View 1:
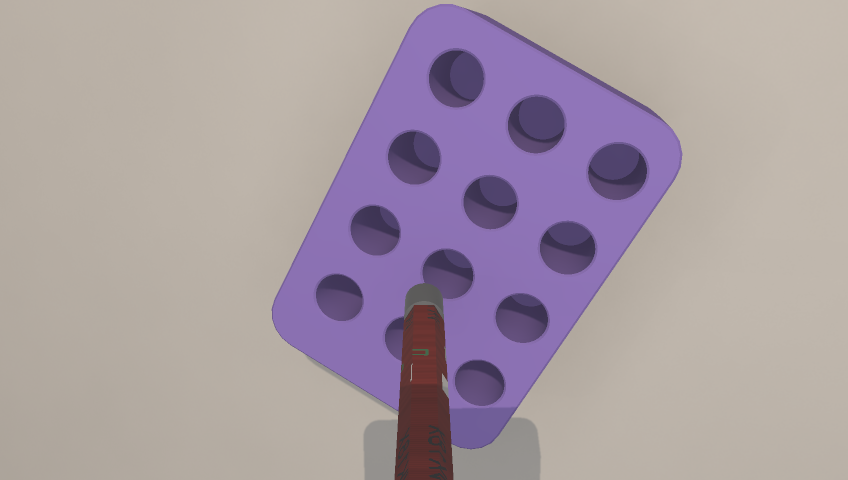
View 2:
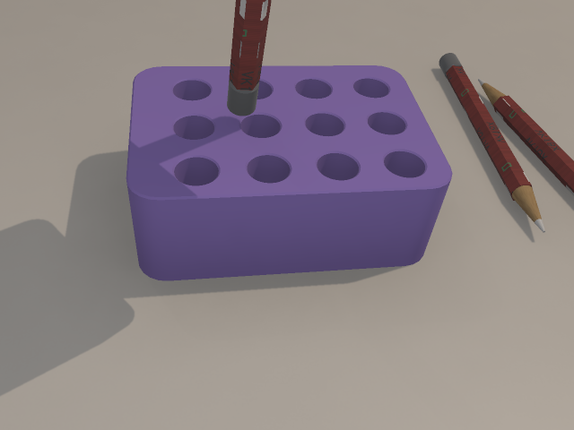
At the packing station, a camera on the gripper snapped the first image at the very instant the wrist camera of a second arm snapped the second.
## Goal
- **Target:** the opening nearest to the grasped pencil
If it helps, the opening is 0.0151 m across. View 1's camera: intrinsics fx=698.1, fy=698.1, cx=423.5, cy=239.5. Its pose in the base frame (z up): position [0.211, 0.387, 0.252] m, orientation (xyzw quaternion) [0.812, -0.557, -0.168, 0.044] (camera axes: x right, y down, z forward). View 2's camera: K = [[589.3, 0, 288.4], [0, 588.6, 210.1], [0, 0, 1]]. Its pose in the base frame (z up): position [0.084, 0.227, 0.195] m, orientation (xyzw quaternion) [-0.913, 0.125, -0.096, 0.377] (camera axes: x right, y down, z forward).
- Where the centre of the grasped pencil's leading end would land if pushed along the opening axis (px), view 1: (429, 291)
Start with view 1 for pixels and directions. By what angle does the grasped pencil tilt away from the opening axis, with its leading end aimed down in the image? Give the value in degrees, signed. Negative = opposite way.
-5
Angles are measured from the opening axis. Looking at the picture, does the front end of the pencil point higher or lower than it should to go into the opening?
higher
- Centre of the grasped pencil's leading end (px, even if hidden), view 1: (424, 299)
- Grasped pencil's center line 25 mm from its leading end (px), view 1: (424, 340)
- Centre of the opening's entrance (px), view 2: (260, 124)
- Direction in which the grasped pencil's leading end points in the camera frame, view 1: [0.00, -0.34, 0.94]
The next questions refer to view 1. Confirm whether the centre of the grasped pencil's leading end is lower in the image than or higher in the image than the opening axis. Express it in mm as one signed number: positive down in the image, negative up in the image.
5.4
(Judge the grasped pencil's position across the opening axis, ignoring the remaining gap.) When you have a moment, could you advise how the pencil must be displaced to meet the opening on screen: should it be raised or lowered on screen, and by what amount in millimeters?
Raised, 5.4 mm
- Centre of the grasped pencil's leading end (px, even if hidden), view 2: (241, 106)
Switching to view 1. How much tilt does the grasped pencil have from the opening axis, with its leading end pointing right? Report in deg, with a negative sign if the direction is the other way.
-13
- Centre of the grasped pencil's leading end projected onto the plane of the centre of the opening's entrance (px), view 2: (240, 121)
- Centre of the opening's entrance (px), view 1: (447, 275)
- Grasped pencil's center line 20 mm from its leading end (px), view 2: (245, 67)
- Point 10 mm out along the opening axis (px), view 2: (261, 102)
